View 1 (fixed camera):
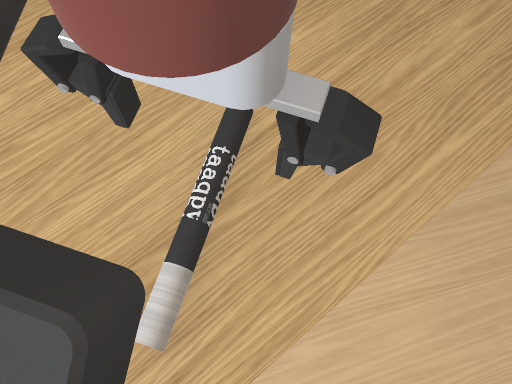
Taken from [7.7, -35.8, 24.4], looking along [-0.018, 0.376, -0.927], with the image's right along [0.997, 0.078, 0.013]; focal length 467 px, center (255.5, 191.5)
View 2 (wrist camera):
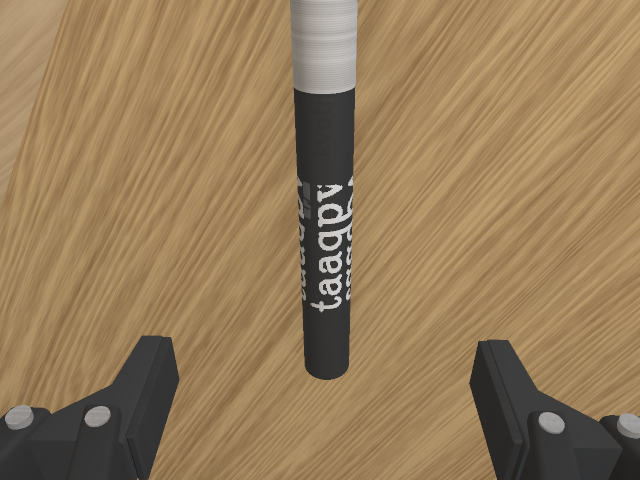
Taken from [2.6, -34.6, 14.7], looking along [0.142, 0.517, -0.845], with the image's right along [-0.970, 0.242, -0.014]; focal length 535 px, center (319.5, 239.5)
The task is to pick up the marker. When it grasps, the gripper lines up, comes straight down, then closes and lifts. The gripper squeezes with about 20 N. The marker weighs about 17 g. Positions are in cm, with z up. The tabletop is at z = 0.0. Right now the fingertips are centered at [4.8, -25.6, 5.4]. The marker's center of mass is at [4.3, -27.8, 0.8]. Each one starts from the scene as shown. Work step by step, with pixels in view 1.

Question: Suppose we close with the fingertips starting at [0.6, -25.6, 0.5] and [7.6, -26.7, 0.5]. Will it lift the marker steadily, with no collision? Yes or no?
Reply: Open fingertips: [138, 175] and [262, 203]
Their height above the table: 0.5 cm
Way in: clear.
The fingers overlap it by 1.1 cm from their tips.
Width at the pads: 1.5 cm
Once gripped, the pads press on it head-on.
Weight: about 17 g
Center of mass: [198, 215], 1.6 cm horizontally from the middle of where it's gripped
The pads can hold that.
Answer: Yes

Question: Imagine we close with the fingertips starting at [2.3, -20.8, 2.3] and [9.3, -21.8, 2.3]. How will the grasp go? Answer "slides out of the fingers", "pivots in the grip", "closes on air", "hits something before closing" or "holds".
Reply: Open fingertips: [175, 86] and [299, 111]
Their height above the table: 2.3 cm
Way in: clear.
Between the pads: nothing. They close 0.7 cm short of it.
Answer: closes on air

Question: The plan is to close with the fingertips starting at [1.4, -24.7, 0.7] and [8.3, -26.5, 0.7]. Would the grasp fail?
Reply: Open fingertips: [154, 160] and [274, 198]
Their height above the table: 0.7 cm
Way in: clear.
The fingers overlap it by 0.9 cm from their tips.
Width at the pads: 1.5 cm
Once gripped, the pads press on it head-on.
Weight: about 17 g
Center of mass: [198, 215], 2.3 cm horizontally from the middle of where it's gripped
The pads can hold that.
Answer: No
